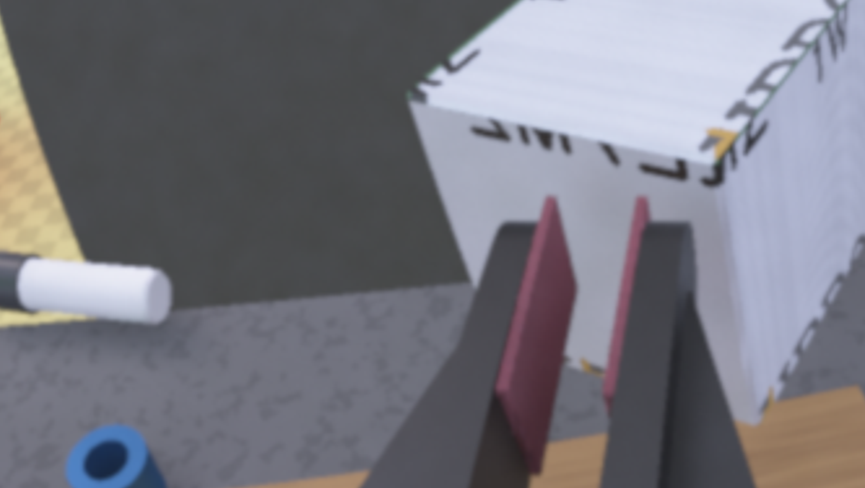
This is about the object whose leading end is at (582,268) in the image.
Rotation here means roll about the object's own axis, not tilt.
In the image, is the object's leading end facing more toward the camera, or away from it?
toward
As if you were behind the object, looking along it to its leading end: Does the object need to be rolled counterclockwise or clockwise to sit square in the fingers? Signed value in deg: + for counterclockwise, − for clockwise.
7
